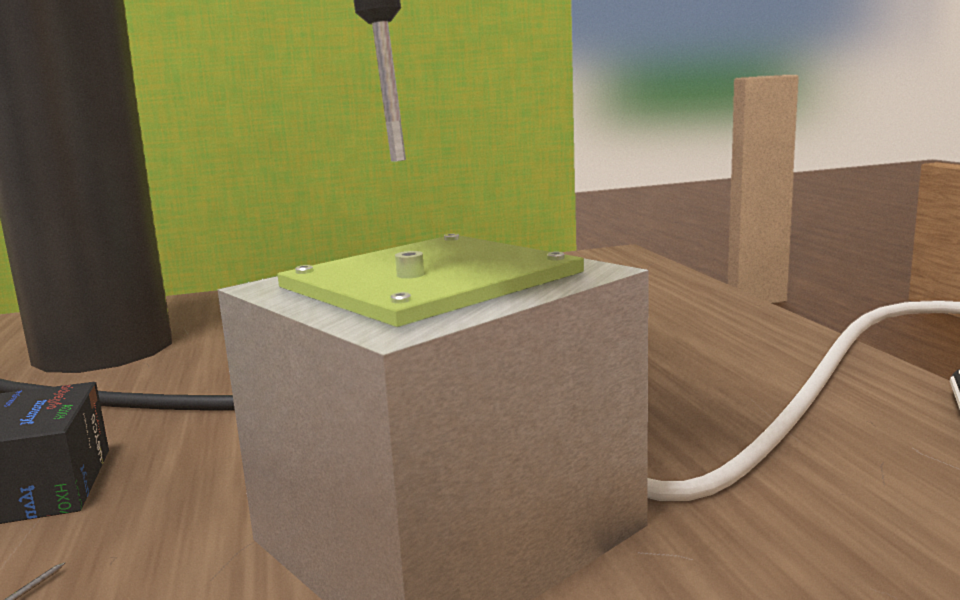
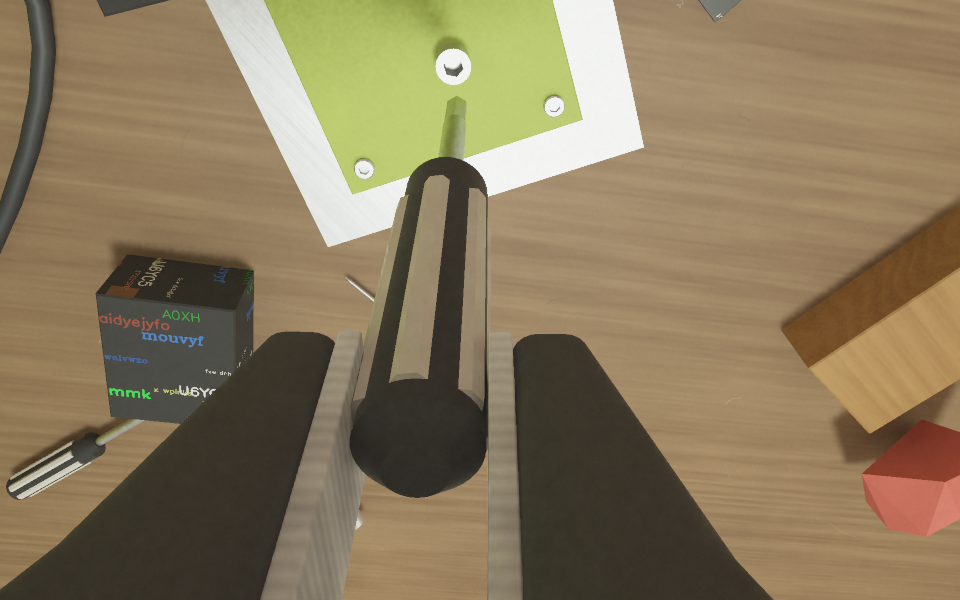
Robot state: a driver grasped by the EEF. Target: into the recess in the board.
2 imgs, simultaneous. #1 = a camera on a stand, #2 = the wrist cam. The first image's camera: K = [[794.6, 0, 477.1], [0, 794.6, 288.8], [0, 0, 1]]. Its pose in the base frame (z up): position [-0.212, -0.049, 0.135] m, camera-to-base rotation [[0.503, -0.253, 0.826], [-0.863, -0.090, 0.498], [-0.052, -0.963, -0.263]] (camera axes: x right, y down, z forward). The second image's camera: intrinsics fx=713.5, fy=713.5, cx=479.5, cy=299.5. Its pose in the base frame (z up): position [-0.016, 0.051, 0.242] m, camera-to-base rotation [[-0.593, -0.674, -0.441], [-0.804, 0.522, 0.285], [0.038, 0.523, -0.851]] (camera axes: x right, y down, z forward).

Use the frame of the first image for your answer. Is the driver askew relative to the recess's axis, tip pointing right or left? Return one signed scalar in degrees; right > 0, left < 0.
+3.3

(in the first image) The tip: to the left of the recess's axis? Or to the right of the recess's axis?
left

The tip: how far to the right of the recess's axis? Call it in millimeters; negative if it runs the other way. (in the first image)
-1

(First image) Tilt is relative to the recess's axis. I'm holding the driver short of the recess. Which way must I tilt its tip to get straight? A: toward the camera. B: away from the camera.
B

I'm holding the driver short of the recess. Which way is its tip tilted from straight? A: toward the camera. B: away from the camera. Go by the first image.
A

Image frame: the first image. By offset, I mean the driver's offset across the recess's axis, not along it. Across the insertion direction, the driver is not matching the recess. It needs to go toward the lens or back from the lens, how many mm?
Back from the lens, 1 mm.

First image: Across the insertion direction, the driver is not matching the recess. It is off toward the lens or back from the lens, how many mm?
Toward the lens, 1 mm.

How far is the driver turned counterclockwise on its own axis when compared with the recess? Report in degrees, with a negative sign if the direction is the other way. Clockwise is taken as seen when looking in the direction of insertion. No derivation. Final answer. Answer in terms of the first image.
-18.1
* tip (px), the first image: (398, 161)
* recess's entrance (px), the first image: (408, 254)
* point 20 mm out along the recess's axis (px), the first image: (403, 178)
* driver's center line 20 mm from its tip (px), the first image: (387, 80)
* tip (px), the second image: (456, 105)
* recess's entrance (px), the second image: (453, 67)
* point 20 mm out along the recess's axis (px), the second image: (454, 93)
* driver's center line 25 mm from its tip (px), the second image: (450, 161)
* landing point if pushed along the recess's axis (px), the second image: (455, 71)
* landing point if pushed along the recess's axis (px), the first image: (406, 254)

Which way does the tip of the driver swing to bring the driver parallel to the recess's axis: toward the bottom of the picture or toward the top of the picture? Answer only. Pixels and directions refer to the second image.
down
